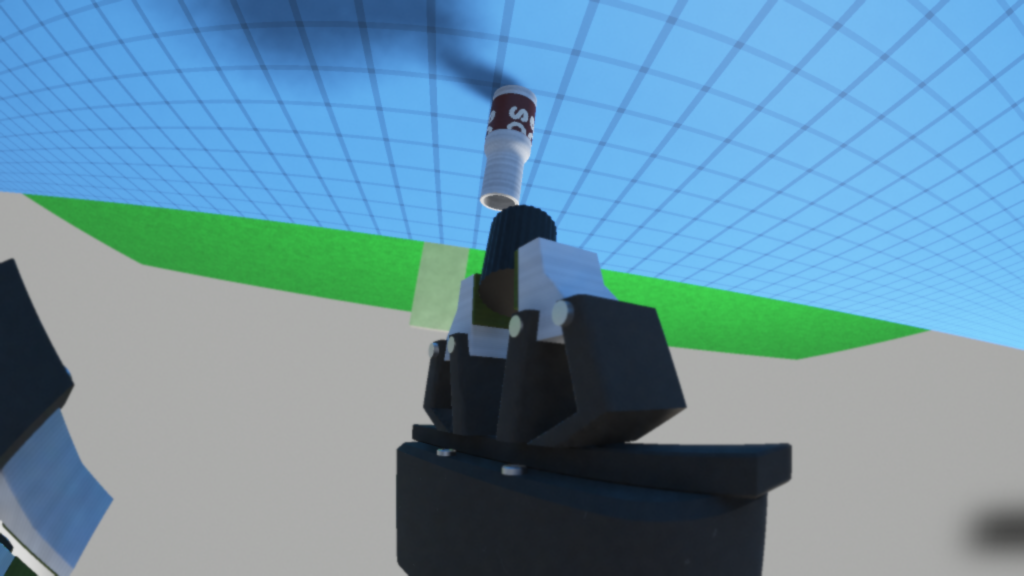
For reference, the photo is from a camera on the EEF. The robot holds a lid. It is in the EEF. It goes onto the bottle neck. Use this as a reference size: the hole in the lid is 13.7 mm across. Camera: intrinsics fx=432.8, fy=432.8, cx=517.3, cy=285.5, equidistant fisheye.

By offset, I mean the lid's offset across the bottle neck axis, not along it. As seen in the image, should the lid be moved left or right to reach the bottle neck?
Left
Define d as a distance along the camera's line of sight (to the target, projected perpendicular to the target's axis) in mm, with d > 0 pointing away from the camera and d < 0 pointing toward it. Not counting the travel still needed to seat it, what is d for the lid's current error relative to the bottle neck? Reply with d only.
-7
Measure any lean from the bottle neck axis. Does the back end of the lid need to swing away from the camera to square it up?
Yes
